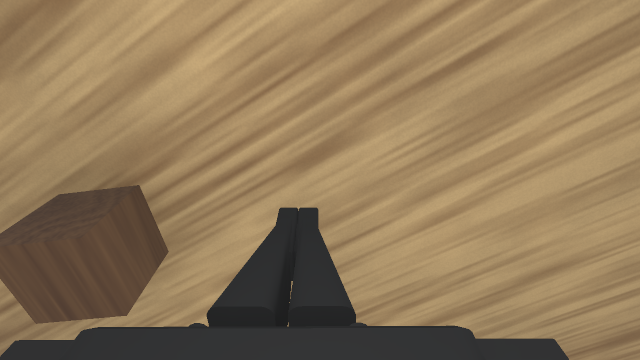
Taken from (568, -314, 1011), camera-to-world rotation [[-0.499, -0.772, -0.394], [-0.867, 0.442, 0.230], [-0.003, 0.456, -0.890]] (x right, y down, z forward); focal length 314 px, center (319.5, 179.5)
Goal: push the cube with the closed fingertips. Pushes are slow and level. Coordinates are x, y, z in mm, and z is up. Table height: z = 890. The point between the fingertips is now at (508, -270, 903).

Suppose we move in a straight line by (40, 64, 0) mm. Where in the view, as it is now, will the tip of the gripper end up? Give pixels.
(115, 215)

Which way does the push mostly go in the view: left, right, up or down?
left

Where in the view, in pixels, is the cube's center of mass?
(90, 250)

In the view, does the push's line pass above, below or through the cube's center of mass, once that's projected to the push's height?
Above it

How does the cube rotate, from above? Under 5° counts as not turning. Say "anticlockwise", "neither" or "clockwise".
anticlockwise
